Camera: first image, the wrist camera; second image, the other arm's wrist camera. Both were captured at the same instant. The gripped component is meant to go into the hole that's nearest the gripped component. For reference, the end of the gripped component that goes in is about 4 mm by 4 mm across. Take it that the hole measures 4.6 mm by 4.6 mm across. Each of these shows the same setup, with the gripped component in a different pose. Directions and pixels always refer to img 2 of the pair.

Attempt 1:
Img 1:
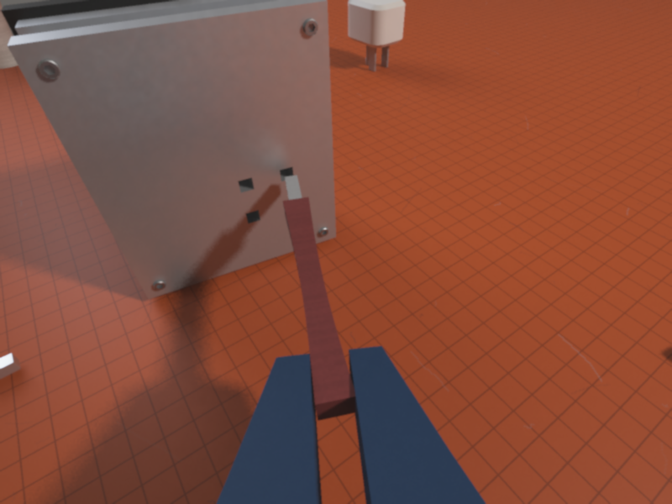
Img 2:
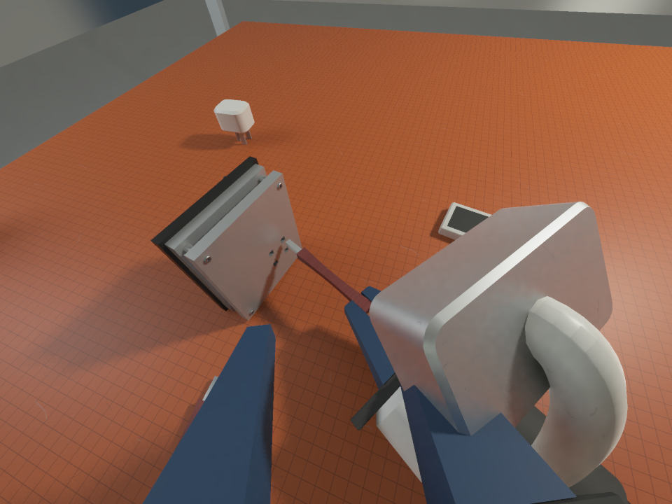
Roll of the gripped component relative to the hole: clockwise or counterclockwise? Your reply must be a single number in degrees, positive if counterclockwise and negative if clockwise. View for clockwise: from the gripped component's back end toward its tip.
1
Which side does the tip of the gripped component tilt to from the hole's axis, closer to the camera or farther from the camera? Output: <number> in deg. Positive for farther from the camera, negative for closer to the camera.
7
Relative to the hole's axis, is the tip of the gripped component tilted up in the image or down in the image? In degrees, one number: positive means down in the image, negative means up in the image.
-13

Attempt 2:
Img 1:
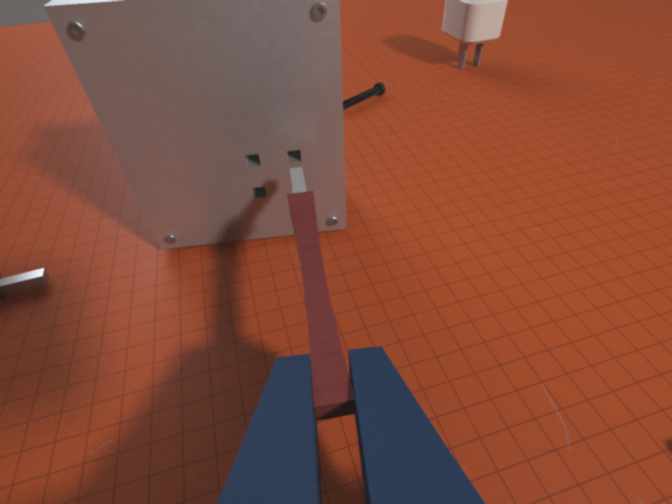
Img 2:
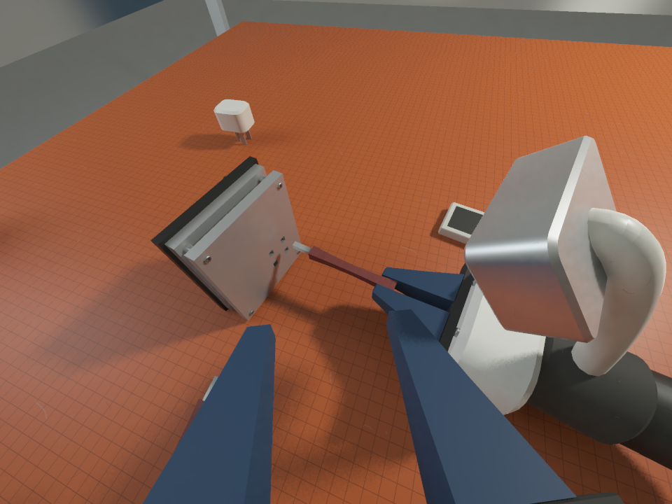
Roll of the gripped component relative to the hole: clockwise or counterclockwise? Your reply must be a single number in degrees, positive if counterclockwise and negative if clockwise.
0
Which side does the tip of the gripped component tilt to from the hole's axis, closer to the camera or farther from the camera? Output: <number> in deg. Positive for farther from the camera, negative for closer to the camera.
-3
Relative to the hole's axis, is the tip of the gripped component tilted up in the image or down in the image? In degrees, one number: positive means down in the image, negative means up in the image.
1
